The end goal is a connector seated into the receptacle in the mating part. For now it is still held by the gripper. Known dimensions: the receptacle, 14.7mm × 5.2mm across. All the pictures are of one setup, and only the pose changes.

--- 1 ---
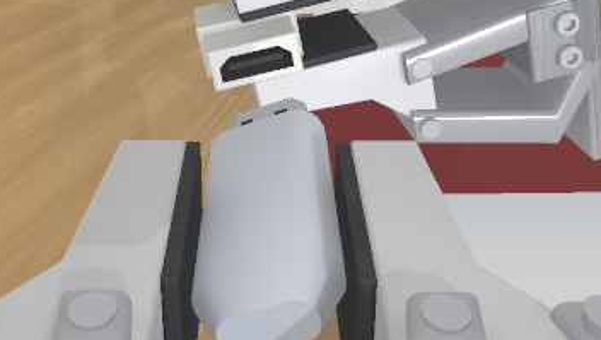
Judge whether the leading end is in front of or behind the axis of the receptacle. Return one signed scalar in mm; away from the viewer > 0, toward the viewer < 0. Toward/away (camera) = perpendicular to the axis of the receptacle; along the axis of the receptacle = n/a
2.0
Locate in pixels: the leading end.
(268, 115)

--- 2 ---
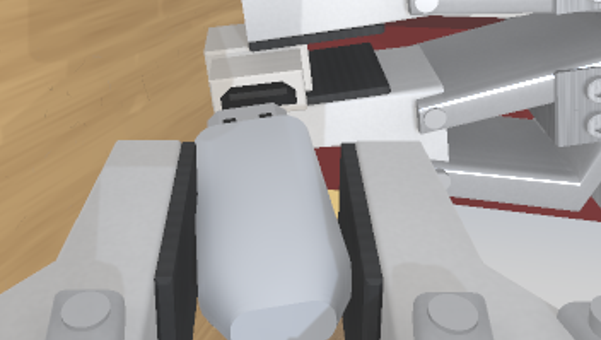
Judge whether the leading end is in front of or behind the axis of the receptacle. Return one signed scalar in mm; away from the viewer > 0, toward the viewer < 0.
-2.3
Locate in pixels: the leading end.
(246, 117)

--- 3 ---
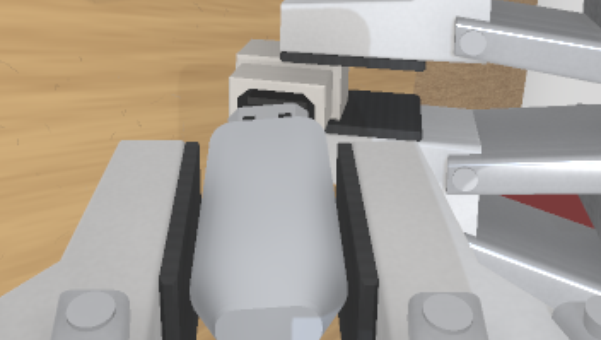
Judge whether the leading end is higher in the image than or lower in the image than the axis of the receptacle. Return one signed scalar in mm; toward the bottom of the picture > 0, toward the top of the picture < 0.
0.0
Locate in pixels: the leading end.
(268, 115)

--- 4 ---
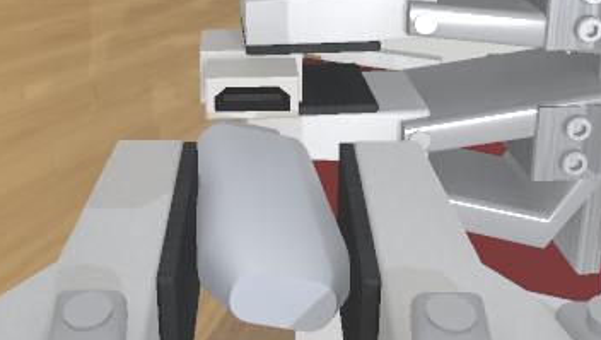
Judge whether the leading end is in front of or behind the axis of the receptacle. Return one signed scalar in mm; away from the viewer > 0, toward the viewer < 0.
1.1
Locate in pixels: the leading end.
(247, 135)

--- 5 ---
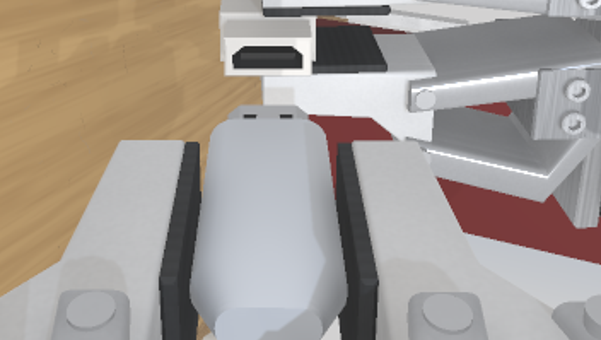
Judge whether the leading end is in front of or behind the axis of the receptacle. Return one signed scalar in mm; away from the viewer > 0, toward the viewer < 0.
0.0
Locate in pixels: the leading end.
(268, 115)

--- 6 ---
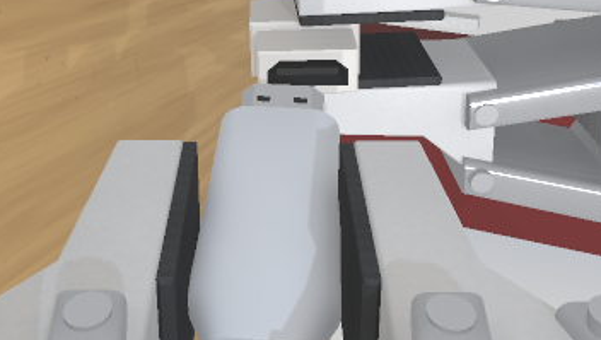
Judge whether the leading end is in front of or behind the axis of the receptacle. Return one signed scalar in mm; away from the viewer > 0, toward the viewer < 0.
0.7
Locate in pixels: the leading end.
(283, 94)

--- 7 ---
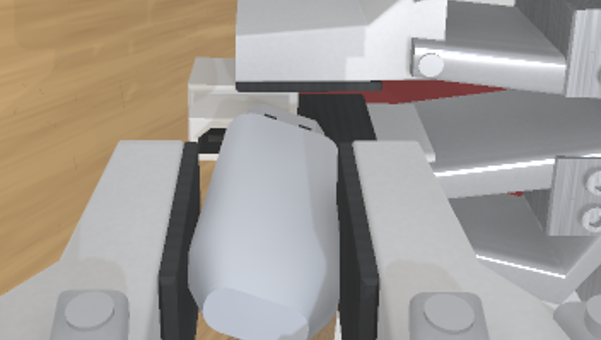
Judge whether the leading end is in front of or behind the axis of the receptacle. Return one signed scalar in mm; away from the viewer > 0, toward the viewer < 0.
-5.0
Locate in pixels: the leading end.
(285, 122)

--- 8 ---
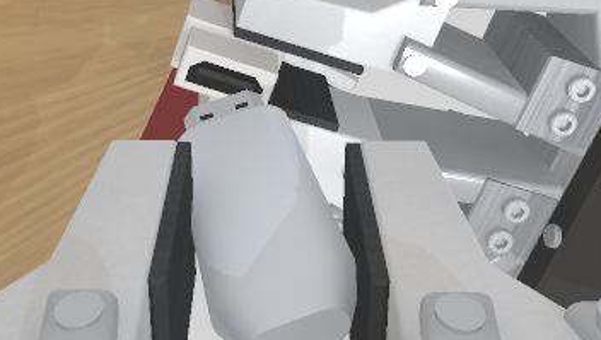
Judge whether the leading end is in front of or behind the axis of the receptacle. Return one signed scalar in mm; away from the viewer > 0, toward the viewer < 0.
-0.1
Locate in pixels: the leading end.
(222, 108)
